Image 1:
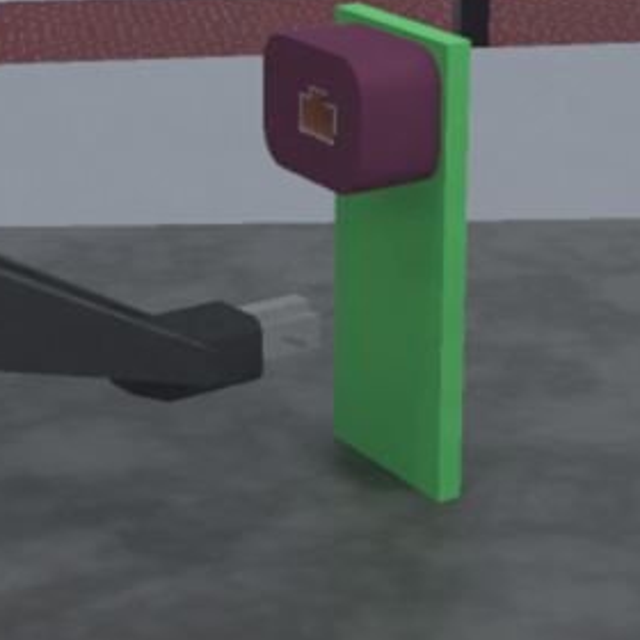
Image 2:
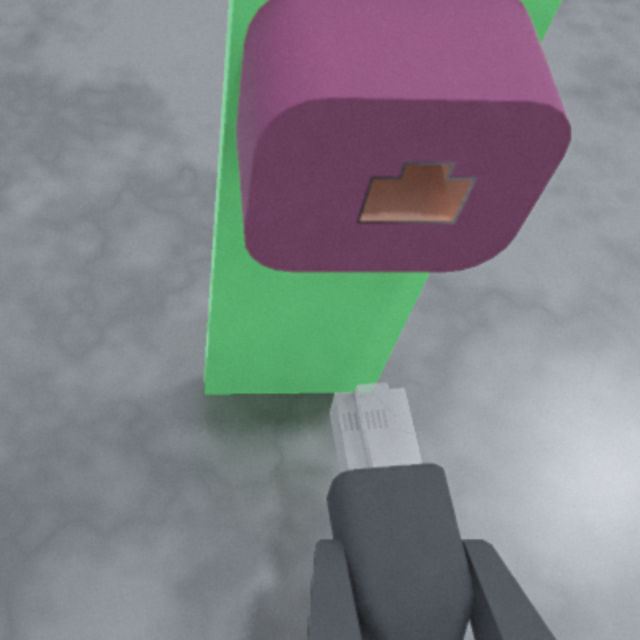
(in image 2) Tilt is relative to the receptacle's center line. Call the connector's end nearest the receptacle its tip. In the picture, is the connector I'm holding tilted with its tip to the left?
Yes
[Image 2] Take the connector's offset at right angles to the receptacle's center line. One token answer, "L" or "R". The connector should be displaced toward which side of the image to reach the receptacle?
R
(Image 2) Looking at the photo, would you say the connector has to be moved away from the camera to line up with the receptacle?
No
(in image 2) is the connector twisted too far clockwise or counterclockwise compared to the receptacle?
counterclockwise
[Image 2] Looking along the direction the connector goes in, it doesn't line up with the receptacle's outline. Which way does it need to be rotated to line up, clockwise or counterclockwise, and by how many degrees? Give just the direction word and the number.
clockwise 3
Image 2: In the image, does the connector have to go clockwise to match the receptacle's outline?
Yes.
